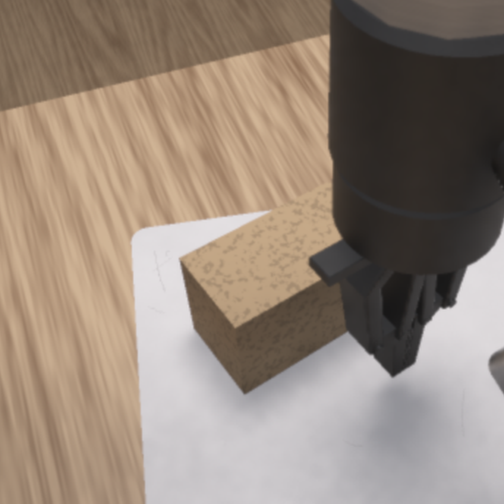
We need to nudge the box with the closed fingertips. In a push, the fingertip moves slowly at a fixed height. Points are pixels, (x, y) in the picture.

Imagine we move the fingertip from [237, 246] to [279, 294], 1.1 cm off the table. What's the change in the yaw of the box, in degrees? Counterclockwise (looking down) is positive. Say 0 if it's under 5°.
0
